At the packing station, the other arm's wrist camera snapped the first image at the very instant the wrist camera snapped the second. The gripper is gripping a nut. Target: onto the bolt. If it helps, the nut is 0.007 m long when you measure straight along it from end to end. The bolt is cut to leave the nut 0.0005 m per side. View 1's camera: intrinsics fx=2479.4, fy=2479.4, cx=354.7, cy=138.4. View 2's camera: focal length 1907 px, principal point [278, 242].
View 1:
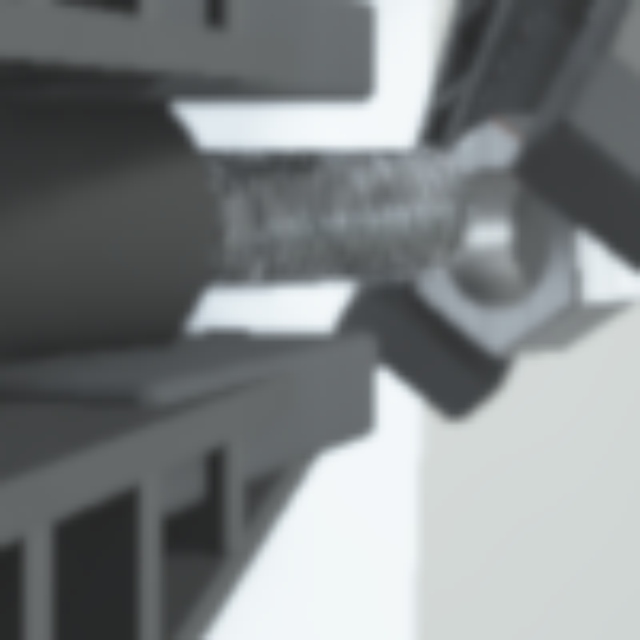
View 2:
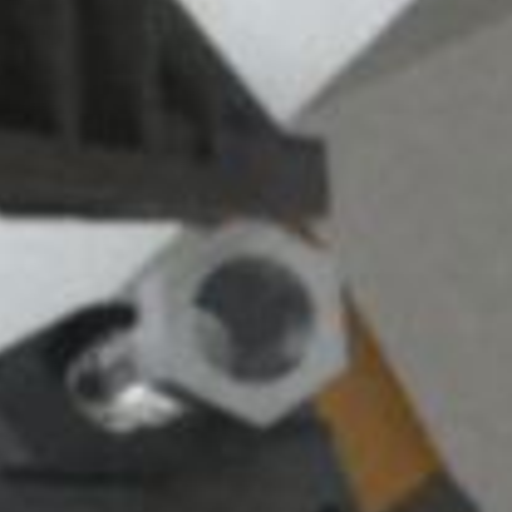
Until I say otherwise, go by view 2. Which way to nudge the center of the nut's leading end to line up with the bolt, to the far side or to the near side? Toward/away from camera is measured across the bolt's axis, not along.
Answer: Near side

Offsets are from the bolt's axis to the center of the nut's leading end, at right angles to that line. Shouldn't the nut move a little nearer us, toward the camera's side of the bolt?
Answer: Yes
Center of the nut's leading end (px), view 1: [494, 238]
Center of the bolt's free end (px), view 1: [424, 213]
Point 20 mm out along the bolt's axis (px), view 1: [632, 206]
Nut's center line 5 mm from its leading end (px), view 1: [545, 234]
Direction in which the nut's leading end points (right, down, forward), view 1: [-0.68, 0.02, -0.73]
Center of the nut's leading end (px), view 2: [227, 329]
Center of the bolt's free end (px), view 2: [186, 358]
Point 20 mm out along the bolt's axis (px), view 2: [270, 329]
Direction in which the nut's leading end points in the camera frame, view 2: [-0.30, 0.15, 0.94]
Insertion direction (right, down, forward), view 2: [-0.32, 0.15, 0.94]
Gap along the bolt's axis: 7.0 mm
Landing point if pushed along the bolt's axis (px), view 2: [199, 339]
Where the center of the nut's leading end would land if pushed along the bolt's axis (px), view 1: [417, 241]

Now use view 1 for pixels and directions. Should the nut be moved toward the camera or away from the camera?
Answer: toward the camera

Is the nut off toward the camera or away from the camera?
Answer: away from the camera
